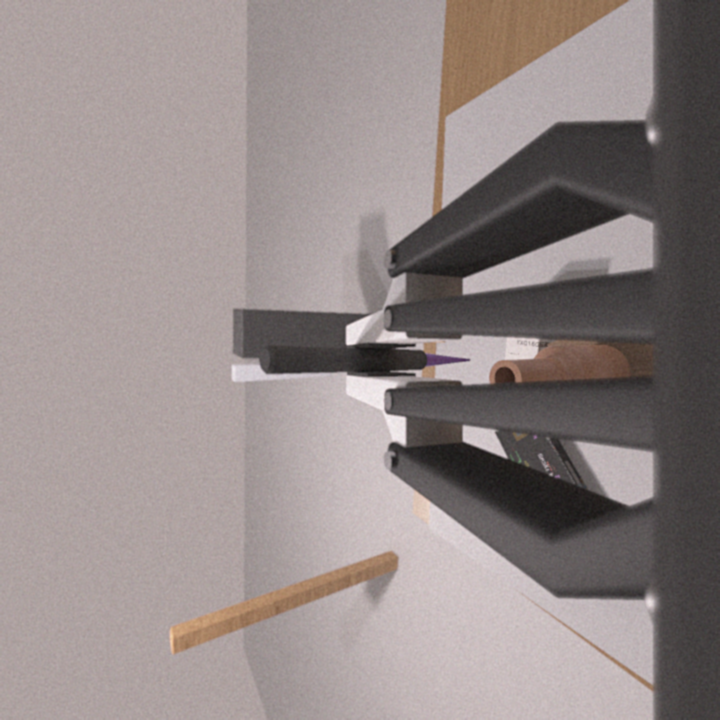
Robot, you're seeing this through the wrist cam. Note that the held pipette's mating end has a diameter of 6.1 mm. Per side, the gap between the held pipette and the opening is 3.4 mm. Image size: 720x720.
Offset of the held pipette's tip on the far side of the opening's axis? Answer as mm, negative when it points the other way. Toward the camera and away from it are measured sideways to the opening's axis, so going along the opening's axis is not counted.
-3.7
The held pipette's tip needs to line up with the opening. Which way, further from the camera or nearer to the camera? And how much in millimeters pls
further, 3.7 mm
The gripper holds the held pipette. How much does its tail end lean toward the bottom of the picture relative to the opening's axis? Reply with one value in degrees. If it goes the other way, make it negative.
-1
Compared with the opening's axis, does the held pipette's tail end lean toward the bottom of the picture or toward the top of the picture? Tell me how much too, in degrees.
up, 1°
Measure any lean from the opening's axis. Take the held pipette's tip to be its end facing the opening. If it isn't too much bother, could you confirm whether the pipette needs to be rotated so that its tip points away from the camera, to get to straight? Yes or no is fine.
No
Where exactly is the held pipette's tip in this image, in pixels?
[469, 360]
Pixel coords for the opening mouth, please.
[504, 379]
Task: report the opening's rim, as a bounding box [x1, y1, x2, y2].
[494, 366, 515, 391]
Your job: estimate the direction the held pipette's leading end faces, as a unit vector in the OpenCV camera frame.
[0.75, 0.00, 0.67]
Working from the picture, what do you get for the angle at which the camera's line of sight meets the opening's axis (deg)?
39°
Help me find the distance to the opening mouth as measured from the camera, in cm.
20.8 cm
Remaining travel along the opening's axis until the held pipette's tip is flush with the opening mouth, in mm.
27.7 mm
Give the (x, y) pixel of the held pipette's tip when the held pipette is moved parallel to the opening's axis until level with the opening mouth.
[509, 358]
